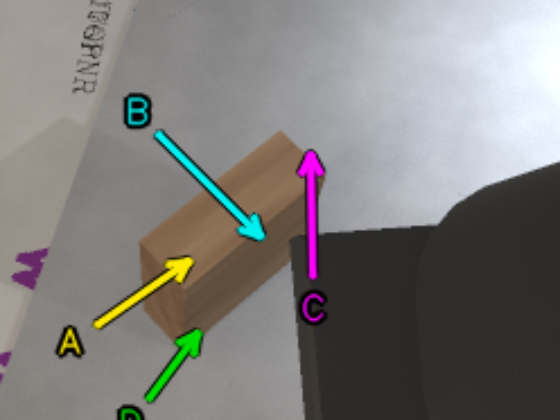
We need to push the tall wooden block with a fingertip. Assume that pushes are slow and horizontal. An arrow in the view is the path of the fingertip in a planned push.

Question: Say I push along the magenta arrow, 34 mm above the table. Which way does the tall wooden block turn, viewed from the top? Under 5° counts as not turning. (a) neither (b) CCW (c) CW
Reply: b
